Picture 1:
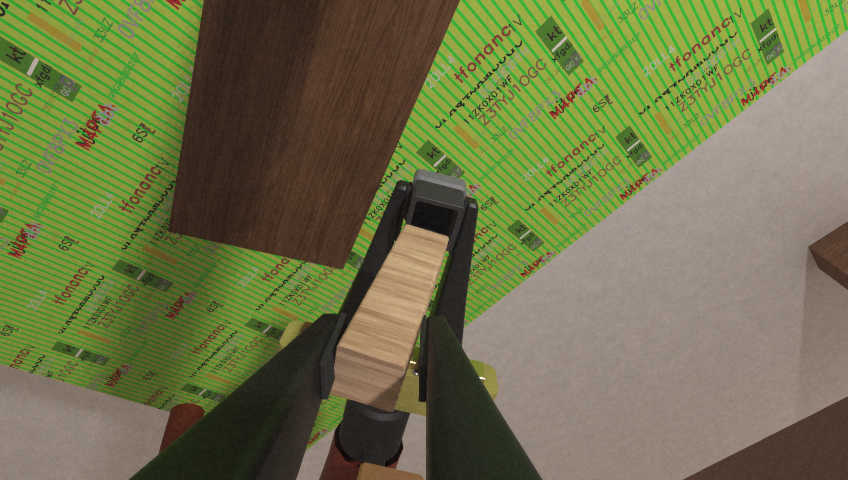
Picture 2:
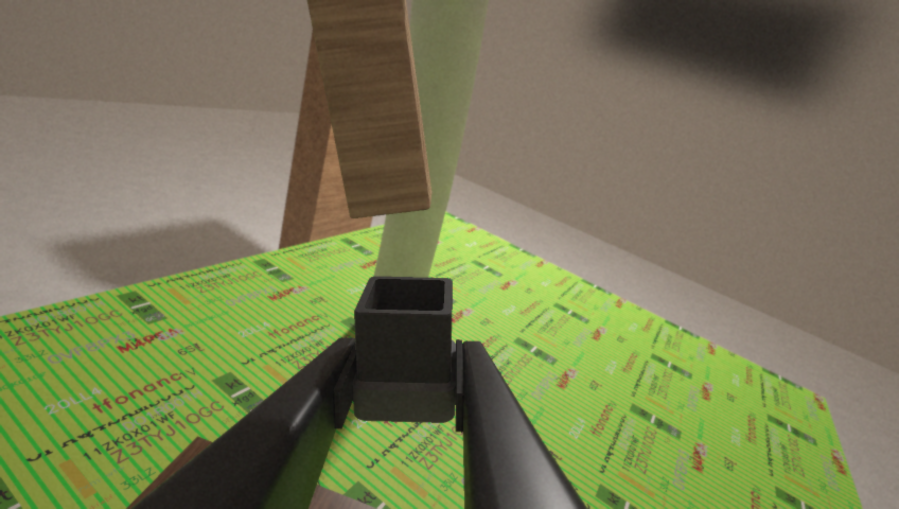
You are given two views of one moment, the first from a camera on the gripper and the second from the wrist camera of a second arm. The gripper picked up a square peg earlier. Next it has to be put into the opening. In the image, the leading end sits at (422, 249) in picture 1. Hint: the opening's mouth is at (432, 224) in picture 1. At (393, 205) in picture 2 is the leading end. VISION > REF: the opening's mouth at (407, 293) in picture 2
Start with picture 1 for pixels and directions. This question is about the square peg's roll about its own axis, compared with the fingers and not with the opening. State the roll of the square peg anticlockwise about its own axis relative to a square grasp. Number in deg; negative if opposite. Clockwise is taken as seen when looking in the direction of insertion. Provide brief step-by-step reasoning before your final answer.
Across its leading end, its midline runs from (400, 242) to (444, 255)
Square in the fingers, that would run from (400, 246) to (444, 252)
So it's rolled about 11° clockwise
Answer: -11
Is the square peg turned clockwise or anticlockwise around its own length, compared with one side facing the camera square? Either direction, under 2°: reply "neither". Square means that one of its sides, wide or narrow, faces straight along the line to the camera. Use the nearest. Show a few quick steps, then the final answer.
Across its leading end, its midline runs from (400, 242) to (444, 255)
Square to the camera, that would run from (401, 240) to (443, 258)
So it's rolled about 8° anticlockwise
Answer: anticlockwise
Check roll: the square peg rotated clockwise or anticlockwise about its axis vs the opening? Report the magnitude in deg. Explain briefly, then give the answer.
Across its leading end, its midline runs from (400, 242) to (444, 255)
Matched to the opening, that would run from (400, 242) to (444, 256)
So it's rolled about 1° anticlockwise
Answer: anticlockwise, 1°
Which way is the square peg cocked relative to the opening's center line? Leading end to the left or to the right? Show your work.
Leading end at (422, 249)
50 mm back along its center line: (393, 315)
If it were straight, that would be at (412, 320)
The difference has a component of 19.5 px to the left
At about 2.78 px/mm, that's 19.5 / 2.78 = 7.0 mm
Its rear end leans asin(7.0 / 50) = 8° that way, so its leading end points to the right
Answer: right
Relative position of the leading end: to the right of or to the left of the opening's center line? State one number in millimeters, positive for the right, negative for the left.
-3.5
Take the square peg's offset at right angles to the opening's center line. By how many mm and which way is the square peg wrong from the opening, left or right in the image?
3.5 mm left
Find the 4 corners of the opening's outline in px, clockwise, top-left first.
(416, 200), (459, 211), (447, 247), (406, 237)
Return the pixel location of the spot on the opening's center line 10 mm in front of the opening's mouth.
(431, 234)
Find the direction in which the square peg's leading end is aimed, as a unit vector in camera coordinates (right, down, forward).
[0.20, -0.46, 0.86]
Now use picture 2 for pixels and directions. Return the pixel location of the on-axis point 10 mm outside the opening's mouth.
(406, 261)
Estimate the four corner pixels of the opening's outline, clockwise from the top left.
(376, 278), (445, 280), (443, 311), (363, 309)
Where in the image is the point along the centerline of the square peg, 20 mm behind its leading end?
(381, 131)
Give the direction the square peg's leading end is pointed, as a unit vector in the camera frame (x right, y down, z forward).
[0.12, 0.94, 0.33]
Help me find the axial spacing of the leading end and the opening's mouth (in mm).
26.6 mm
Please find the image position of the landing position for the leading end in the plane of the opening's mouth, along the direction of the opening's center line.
(395, 293)
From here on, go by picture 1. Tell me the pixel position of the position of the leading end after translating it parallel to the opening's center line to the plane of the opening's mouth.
(425, 222)
